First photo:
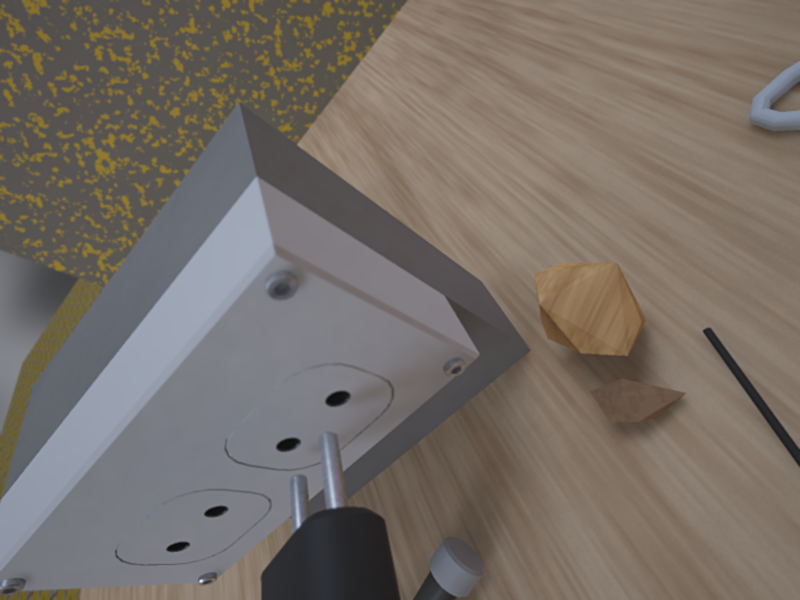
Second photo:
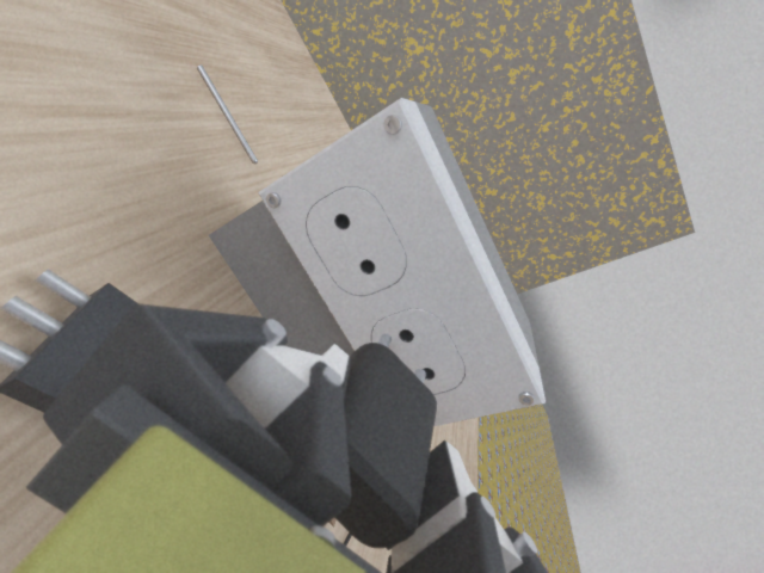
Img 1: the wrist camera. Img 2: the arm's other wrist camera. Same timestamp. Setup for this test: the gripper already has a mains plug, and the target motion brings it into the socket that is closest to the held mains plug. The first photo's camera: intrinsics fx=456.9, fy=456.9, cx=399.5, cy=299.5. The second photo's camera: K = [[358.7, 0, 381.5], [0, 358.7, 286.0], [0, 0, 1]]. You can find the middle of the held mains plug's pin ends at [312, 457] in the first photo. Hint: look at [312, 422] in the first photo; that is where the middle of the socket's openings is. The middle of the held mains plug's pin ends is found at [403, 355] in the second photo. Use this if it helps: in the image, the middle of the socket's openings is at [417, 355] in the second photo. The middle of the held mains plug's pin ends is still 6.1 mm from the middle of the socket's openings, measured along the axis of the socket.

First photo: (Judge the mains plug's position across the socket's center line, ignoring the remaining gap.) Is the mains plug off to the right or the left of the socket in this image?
The left

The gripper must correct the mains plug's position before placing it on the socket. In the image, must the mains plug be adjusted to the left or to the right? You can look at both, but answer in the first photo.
To the right

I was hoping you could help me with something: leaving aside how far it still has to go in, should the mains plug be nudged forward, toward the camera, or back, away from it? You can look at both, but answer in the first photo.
forward

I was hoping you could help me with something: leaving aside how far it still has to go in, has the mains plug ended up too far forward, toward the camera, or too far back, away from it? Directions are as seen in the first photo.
back

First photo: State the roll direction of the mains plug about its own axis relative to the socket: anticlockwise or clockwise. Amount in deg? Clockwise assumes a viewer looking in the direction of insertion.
anticlockwise, 17°

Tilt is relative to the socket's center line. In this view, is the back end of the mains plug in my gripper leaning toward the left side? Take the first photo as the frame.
Yes
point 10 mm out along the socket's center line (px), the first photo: [321, 459]
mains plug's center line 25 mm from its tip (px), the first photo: [323, 572]
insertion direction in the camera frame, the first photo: [-0.33, -0.65, 0.68]
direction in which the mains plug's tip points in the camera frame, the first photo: [-0.23, -0.68, 0.70]
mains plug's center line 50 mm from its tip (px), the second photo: [366, 448]
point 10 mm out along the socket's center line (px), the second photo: [412, 370]
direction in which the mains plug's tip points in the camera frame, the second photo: [0.24, -0.30, 0.92]
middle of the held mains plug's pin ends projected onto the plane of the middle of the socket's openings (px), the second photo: [406, 347]
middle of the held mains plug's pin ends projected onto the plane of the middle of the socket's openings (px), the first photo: [307, 435]
